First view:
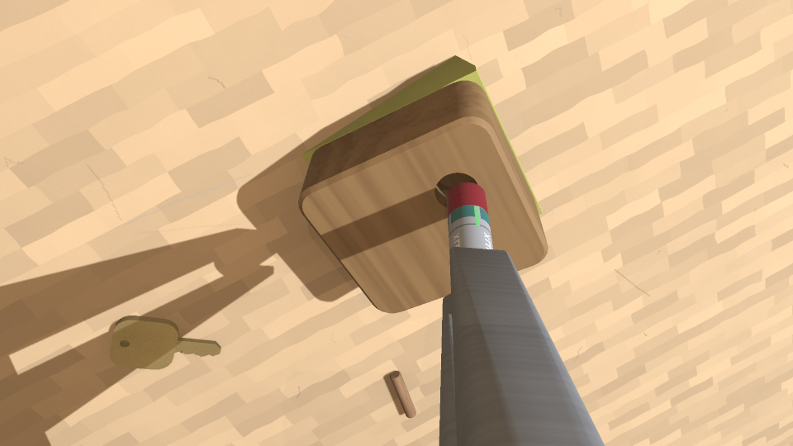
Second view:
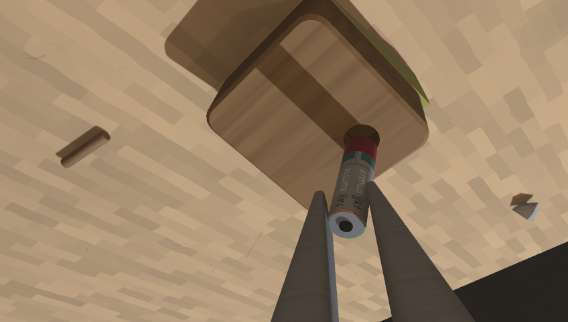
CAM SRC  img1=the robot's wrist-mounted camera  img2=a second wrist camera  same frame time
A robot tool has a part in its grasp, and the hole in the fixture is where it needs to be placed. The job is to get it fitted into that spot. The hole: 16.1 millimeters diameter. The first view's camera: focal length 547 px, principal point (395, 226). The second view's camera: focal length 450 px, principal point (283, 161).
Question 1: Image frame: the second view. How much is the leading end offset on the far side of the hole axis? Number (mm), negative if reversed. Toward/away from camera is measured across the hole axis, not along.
3.4
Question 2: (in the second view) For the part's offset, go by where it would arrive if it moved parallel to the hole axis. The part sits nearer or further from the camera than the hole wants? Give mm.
Further, 3.4 mm.
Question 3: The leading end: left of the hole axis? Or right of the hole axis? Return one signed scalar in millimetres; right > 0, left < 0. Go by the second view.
-0.3
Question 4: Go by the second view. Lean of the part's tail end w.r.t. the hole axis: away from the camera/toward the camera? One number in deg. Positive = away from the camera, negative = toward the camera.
2
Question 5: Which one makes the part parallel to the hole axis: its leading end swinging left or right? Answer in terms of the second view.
left
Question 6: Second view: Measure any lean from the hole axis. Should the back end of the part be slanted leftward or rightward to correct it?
It should be slanted rightward.
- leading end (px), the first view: (465, 196)
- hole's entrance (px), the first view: (456, 191)
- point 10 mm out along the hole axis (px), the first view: (458, 207)
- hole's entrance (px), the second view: (361, 140)
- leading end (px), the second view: (361, 148)
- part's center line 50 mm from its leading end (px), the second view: (346, 225)
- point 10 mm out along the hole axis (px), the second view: (361, 151)
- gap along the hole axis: 1.8 mm
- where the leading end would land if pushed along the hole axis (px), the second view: (361, 146)
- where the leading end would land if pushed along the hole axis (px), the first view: (465, 193)
